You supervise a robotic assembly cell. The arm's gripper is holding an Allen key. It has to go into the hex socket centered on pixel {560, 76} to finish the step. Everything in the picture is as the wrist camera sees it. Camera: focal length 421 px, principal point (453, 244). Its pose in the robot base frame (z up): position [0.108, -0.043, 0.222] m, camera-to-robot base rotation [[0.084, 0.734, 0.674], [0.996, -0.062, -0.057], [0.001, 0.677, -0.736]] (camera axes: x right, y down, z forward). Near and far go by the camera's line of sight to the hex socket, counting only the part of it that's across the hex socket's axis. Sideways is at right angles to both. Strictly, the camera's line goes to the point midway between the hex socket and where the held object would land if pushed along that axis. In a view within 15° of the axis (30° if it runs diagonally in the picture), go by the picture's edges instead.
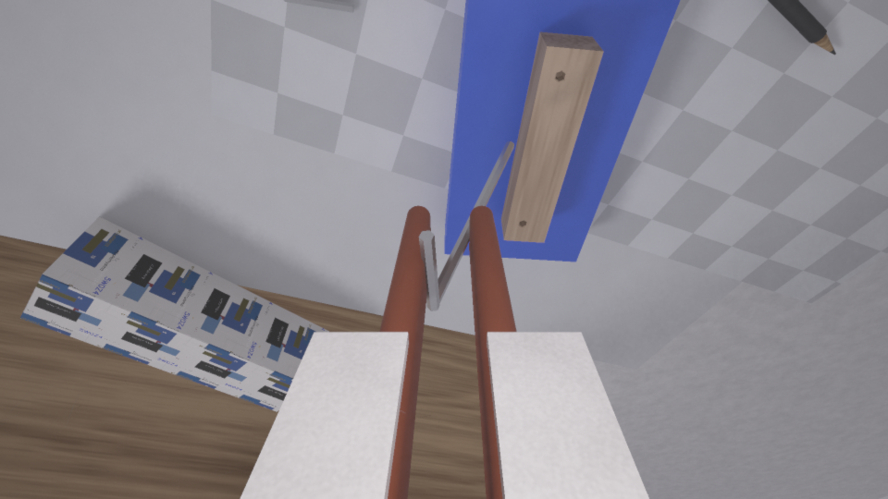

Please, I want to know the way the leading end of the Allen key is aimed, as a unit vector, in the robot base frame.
[-0.07, 0.36, -0.93]

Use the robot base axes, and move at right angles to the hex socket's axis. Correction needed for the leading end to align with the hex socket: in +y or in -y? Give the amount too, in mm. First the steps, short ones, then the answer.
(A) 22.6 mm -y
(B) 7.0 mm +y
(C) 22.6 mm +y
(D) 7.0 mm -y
Move right ≈ 27.8 mm, along [-0.33, 0.95, 0.00]
Move away from the camera ≈ -11.4 mm, along [0.95, 0.33, 0.00]
y: 27.8 × 0.95 + -11.4 × 0.33 = 22.6 mm
So: C

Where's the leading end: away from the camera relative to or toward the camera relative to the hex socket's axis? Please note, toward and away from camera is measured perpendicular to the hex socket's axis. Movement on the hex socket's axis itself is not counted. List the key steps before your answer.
Leading end at (510, 144), hex socket at (560, 76)
Gap along the axis ≈ 17.8 mm
Pushed straight in, it lands at (506, 124)
Its miss has a component of 24.4 px away from the camera
Scale that way ≈ 2.14 px/mm
Offset = 24.4 / 2.14 = 11.4 mm
So: Away

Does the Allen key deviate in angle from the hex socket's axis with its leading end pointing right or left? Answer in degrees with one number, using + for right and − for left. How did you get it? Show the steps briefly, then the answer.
Leading end at (510, 144)
50 mm back along its center line: (471, 224)
If it were straight, that would be at (525, 219)
The difference has a component of 53.7 px left
At about 2.92 px/mm, that's 53.7 / 2.92 = 18.4 mm
Its back end leans asin(18.4 / 50) = 22° that way, so its leading end points right
So: +22

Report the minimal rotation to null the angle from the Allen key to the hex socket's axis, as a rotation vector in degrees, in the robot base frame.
[-21, -4, 0]

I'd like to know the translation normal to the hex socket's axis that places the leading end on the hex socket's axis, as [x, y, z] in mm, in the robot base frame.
[-19.8, 22.5, 0.0]

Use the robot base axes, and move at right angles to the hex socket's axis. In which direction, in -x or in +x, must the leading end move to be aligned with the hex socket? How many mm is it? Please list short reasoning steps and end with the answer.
Move right ≈ 27.8 mm, along [-0.33, 0.95, 0.00]
Move away from the camera ≈ -11.4 mm, along [0.95, 0.33, 0.00]
x: 27.8 × -0.33 + -11.4 × 0.95 = -20.0 mm
So: -x, 20.0 mm

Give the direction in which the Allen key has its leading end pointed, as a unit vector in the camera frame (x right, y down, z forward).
[0.36, -0.70, 0.61]
